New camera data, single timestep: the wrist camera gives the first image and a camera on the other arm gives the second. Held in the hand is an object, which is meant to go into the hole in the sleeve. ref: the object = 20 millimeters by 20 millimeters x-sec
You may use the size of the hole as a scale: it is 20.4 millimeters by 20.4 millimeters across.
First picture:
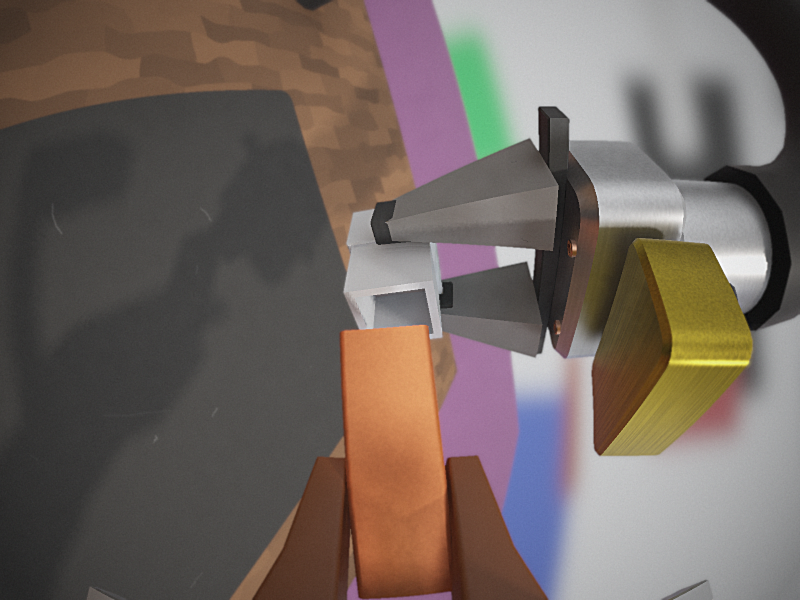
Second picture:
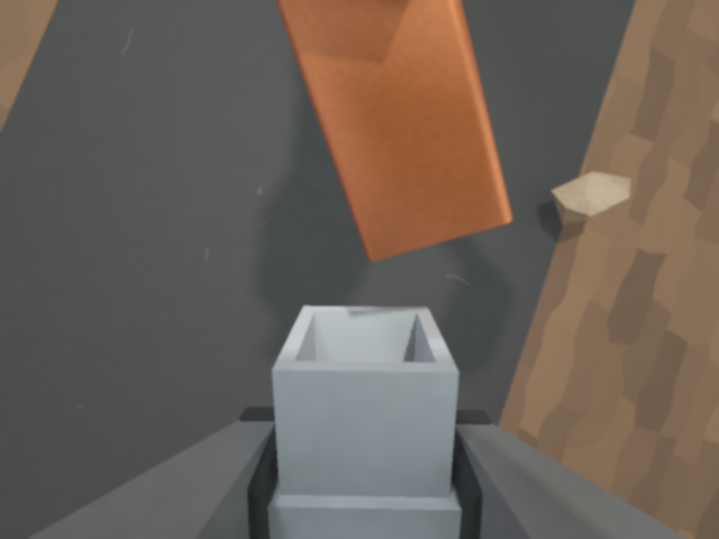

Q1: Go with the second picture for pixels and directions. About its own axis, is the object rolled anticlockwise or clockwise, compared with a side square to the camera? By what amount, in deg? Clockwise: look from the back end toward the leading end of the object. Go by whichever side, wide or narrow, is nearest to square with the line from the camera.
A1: Clockwise, 4 degrees
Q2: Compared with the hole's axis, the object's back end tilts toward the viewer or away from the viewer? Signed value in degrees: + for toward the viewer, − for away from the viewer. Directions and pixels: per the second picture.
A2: 4
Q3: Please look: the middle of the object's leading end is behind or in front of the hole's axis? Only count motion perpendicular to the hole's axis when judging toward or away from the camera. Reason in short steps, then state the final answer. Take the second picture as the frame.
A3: The second picture: leading end at (436, 226), hole at (365, 332)
The first picture: leading end at (384, 342), hole at (396, 316)
Let g be the gap along the axis, d the offset away from the second picture's camera, and s the offset to the right in the second picture
s ≈ 11.1 mm
In the second picture it looks 16.7 mm out along the axis: 0.91 g + 0.41 d - 0.04 s = 16.7
In the first picture it looks -2.7 mm across the axis (right is positive): -0.99 d - 0.12 s = -2.7
Solving: g = 18.2 mm, d = 1.4 mm
Answer: Behind
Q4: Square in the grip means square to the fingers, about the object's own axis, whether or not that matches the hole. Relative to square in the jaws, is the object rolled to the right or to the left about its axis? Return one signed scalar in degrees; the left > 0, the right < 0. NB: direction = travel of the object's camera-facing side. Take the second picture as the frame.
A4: 1
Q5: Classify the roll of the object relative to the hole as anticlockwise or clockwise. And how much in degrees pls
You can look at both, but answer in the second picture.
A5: Clockwise, 11 degrees
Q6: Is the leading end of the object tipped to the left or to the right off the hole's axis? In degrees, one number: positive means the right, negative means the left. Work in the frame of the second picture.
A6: 19
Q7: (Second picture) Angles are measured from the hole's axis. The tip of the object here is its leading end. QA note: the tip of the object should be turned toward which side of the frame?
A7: Left
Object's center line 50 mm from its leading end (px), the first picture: (403, 549)
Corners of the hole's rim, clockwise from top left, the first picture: (354, 297), (424, 288), (433, 333), (372, 340)
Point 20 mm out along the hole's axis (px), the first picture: (394, 372)
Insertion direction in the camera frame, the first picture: [0.01, -0.72, 0.70]
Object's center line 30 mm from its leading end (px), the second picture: (375, 21)
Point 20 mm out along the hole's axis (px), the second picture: (366, 214)
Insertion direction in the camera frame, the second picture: [0.00, 0.97, 0.24]
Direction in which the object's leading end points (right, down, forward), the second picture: [0.33, 0.91, 0.26]
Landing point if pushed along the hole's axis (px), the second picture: (430, 332)
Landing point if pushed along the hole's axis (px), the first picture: (387, 290)
